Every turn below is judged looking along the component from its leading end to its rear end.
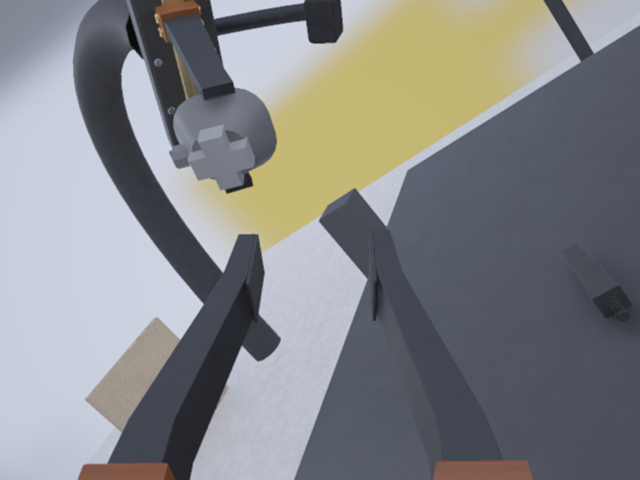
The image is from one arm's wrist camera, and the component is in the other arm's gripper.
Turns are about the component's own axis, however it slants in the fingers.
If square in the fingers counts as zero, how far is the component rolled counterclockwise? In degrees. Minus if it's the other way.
9.5
